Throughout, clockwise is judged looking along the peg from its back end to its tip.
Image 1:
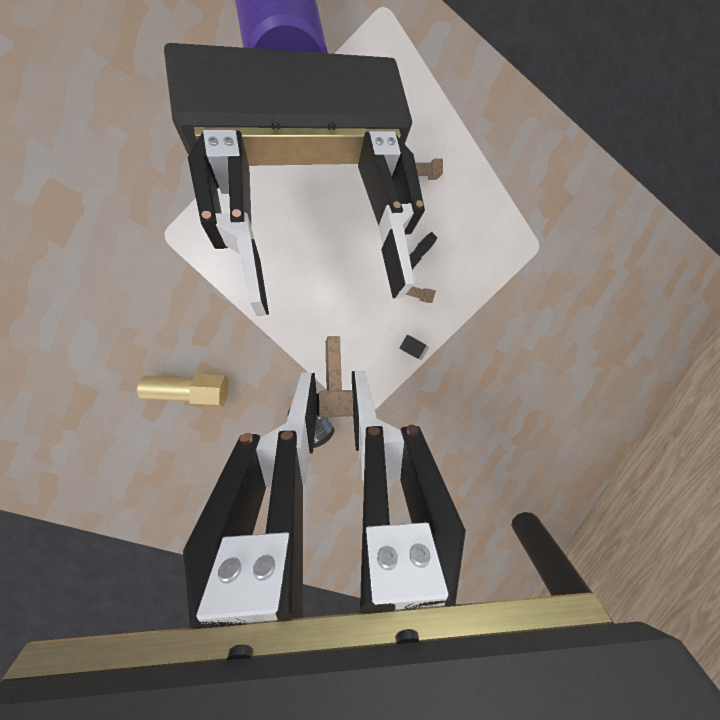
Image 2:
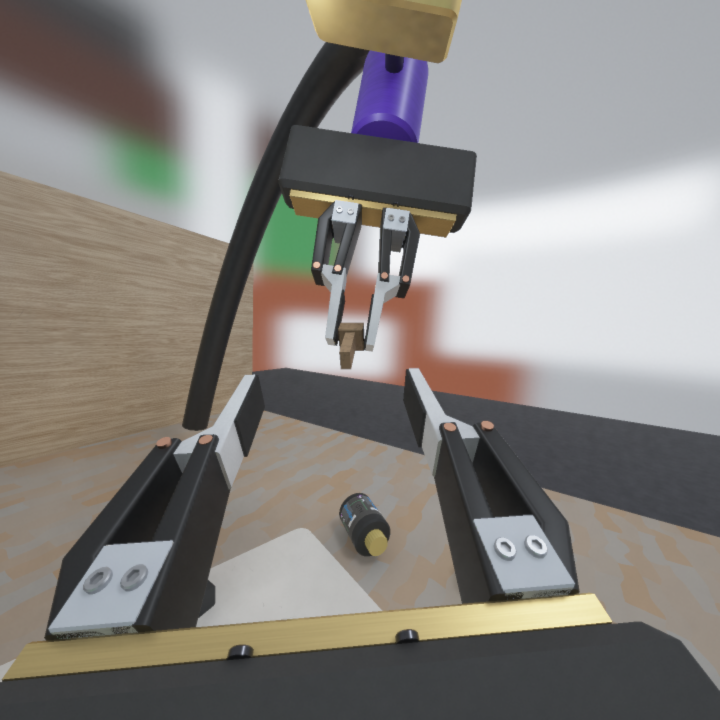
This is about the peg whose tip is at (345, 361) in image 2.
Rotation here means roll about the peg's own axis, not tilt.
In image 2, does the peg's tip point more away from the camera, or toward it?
toward

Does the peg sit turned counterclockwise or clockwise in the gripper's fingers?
clockwise
